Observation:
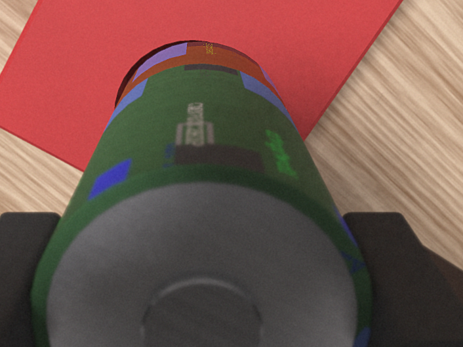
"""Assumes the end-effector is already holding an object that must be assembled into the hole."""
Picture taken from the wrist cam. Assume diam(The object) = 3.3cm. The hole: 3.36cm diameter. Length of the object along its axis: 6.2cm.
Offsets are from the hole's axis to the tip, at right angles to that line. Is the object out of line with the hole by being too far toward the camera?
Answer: Yes
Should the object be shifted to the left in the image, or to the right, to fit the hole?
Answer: It should be shifted to the left.
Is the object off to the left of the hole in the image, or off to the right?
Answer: It's off to the right.
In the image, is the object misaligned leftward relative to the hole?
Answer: No
